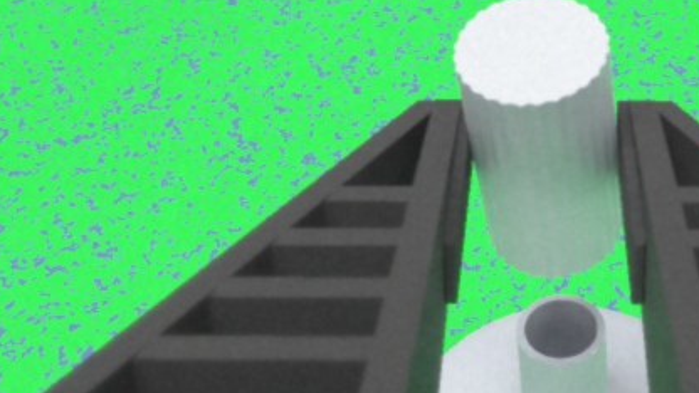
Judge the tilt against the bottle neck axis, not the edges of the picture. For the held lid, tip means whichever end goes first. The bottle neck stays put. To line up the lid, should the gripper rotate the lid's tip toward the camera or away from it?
Rotate the tip 4° toward the camera.
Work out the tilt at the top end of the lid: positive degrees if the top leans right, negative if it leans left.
-3°
